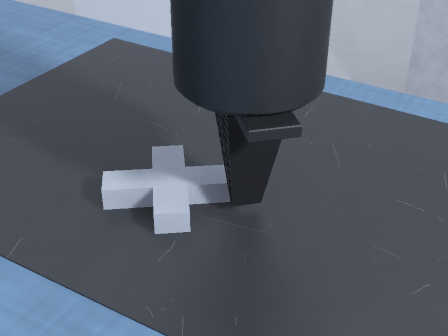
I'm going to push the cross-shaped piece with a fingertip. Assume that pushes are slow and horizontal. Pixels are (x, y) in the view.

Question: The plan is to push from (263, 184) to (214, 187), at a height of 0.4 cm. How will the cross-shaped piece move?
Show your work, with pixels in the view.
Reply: In the view, it goes mostly left.
The center of mass is at (169, 186).
The push's line passes through the center of mass.
Pushing left, through the center of mass, slides it with almost no turn.
Answer: It slides along with almost no turn.
